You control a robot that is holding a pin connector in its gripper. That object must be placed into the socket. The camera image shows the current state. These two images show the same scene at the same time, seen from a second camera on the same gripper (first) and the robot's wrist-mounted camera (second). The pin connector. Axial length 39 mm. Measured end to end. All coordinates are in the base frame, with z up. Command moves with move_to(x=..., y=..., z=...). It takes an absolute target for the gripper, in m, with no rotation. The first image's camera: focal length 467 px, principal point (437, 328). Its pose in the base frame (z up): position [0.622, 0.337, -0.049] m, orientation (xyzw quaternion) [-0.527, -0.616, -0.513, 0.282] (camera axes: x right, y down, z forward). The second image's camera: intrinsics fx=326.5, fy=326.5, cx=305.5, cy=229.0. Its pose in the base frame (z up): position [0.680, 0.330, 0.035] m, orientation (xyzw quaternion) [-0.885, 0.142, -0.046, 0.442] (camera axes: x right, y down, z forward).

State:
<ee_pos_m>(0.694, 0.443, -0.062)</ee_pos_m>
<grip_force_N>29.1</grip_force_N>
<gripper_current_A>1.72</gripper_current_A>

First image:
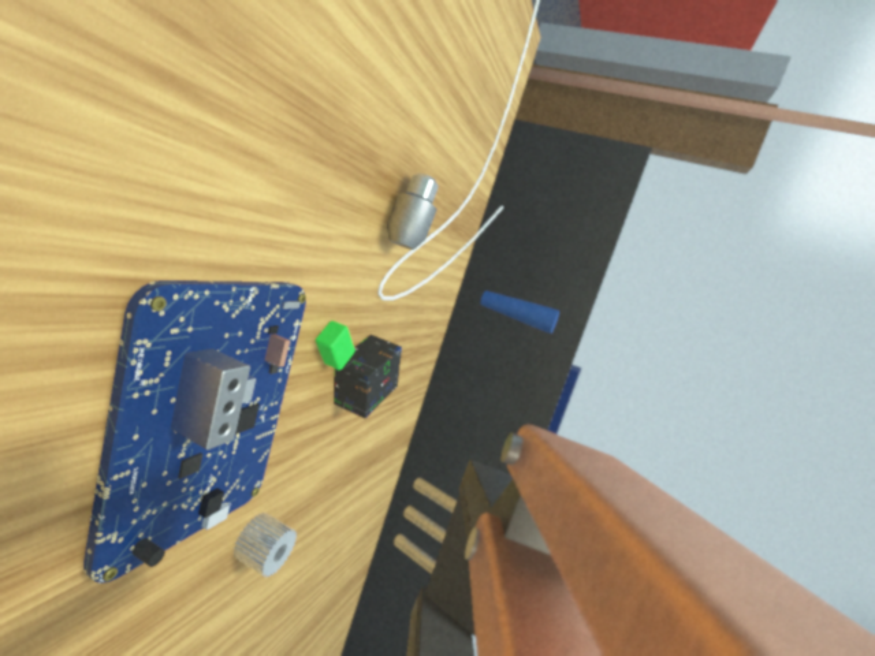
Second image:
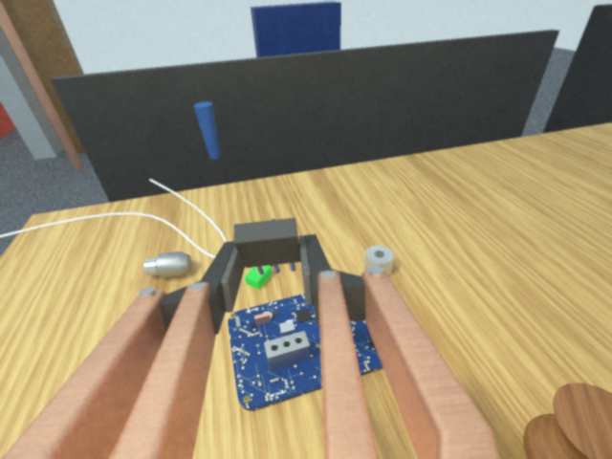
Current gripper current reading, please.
1.72 A

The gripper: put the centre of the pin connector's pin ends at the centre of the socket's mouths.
move_to(x=0.694, y=0.448, z=-0.132)

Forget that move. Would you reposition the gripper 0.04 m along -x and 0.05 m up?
move_to(x=0.654, y=0.443, z=-0.012)
